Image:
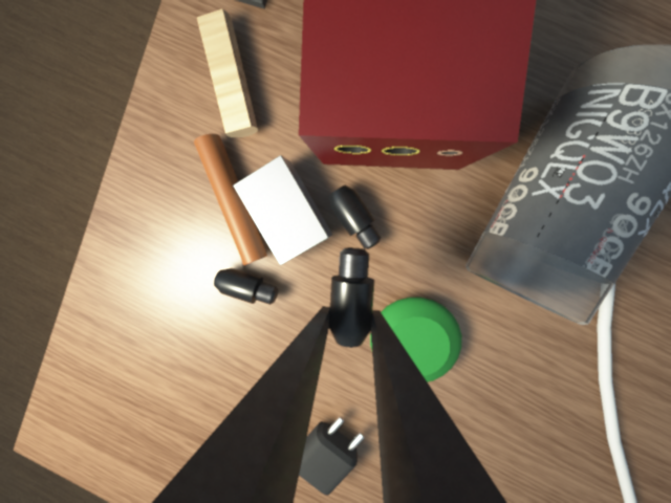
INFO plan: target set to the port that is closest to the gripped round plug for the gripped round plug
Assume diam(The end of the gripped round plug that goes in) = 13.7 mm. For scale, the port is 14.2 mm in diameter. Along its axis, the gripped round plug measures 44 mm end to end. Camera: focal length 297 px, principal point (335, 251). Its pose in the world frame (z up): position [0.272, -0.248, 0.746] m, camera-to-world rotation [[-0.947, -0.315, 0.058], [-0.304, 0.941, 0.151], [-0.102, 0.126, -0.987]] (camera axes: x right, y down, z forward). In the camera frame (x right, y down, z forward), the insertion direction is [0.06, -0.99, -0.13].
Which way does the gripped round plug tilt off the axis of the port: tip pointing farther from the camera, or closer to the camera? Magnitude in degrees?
0°
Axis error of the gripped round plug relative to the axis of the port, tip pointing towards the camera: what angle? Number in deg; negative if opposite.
0
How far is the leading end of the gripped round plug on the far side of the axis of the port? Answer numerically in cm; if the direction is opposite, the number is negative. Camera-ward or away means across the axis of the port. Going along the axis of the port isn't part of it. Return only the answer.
0.00
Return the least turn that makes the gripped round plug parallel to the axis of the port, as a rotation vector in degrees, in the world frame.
[0, 0, 0]
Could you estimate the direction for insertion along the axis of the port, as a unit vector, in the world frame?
[0.25, -0.97, 0.00]
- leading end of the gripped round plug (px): (354, 248)
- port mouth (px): (352, 149)
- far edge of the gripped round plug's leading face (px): (354, 247)
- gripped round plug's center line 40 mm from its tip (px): (349, 332)
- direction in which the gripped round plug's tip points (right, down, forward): [0.06, -0.99, -0.13]
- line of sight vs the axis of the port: 79°
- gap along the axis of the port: 4.36 cm
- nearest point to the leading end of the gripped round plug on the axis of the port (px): (346, 248)
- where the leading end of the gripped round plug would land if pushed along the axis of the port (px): (361, 149)
